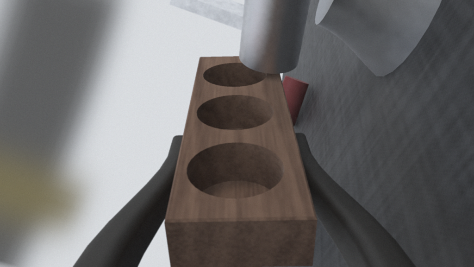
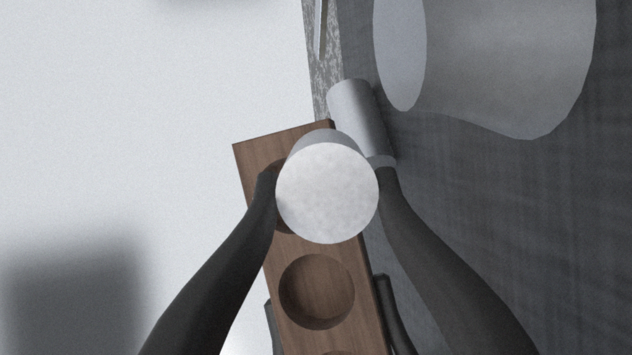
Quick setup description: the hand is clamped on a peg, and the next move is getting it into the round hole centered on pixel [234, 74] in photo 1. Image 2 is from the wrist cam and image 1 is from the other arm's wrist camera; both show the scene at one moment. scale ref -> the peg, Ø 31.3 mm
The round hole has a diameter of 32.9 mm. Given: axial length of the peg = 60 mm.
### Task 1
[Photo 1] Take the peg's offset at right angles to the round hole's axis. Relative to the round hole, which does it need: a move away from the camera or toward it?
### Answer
toward
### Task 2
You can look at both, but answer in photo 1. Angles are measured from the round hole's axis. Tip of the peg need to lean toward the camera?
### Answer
Yes
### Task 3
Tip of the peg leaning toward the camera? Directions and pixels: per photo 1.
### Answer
No
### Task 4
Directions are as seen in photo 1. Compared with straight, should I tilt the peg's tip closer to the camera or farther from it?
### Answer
Closer to the camera.
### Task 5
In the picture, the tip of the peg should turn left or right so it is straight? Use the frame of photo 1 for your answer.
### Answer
right
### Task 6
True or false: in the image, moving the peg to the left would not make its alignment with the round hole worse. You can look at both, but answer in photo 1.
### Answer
True
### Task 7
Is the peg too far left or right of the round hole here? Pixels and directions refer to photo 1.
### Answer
right
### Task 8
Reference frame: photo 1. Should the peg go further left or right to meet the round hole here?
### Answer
left
